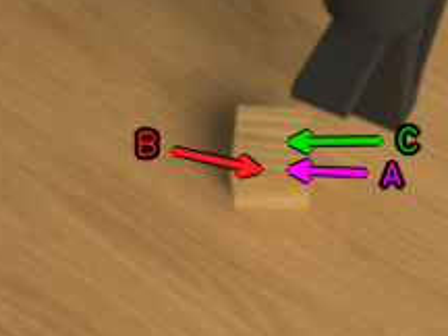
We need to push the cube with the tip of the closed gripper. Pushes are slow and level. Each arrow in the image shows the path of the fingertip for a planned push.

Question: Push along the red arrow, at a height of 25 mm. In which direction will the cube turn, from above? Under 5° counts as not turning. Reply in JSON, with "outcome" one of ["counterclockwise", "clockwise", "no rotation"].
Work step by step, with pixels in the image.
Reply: The push goes from (175, 151) to (257, 169).
In the image, it goes mostly right.
The center of mass is at (273, 159). Projected to the push's height, it's at (273, 147).
The push's line passes below the center of mass.
Pushing right, below the center of mass, turns it counterclockwise.
Answer: {"outcome": "counterclockwise"}
